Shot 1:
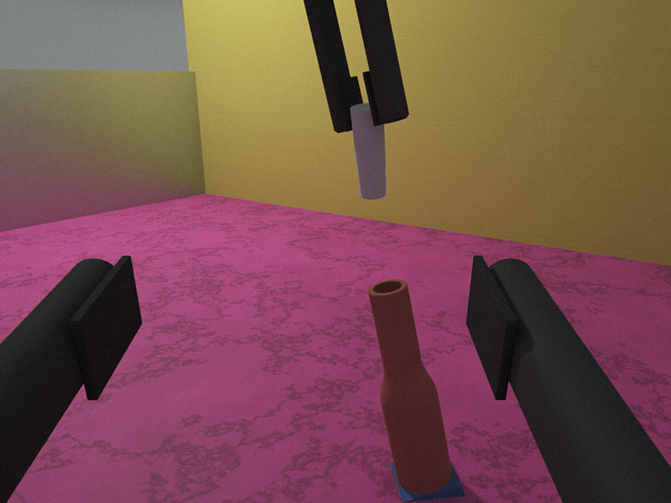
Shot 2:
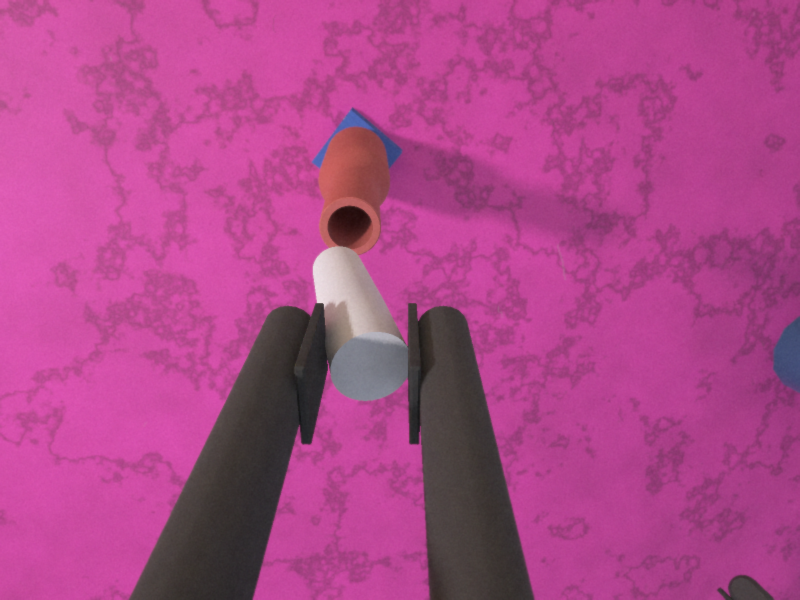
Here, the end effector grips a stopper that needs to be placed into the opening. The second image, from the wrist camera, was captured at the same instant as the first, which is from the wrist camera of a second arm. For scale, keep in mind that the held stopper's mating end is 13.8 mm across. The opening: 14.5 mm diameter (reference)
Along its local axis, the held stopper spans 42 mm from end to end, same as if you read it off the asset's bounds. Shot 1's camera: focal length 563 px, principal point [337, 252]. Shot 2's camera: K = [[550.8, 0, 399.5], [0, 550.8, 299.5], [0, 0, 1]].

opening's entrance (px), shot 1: [387, 287]
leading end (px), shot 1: [373, 194]
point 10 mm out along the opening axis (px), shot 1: [383, 268]
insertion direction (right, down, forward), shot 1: [0.21, 0.93, 0.29]
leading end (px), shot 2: [337, 269]
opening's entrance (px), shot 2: [350, 227]
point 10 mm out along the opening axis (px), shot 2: [349, 238]
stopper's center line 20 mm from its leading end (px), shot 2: [351, 309]
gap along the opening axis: 0.0455 m
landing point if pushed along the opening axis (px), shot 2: [344, 214]
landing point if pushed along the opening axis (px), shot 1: [390, 283]
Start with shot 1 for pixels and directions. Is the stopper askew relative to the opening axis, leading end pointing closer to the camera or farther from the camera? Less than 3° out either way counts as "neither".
farther
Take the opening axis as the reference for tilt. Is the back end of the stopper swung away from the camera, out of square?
No
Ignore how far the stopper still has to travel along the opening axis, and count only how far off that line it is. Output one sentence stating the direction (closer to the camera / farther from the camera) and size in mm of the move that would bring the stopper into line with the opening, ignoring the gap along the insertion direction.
Move it 4.3 mm closer to the camera.
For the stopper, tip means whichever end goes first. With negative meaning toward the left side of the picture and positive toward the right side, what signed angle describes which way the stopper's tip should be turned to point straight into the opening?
+6°
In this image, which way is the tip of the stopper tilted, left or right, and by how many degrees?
Left, 6 degrees
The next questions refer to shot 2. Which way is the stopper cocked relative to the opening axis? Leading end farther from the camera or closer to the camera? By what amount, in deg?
1° closer
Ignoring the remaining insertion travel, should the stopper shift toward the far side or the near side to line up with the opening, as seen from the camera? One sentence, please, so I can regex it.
It should shift toward the far side.
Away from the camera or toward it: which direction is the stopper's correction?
Away from the camera.
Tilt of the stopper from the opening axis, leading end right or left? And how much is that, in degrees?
11° left
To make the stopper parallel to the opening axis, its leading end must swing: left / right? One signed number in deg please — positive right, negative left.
11
